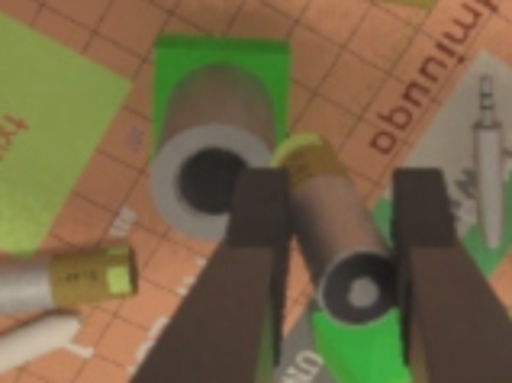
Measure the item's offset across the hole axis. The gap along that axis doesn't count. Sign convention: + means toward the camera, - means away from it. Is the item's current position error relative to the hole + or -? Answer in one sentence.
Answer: The error is +.

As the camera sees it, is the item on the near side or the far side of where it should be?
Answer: the near side

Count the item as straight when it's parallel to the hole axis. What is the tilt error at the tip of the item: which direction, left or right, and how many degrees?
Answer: Left, 7°

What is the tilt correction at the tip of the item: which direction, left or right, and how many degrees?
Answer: Right, 7°

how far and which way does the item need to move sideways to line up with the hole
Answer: 19 mm left

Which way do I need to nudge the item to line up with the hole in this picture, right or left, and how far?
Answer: Left, 19 mm

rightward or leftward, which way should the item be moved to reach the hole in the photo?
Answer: leftward
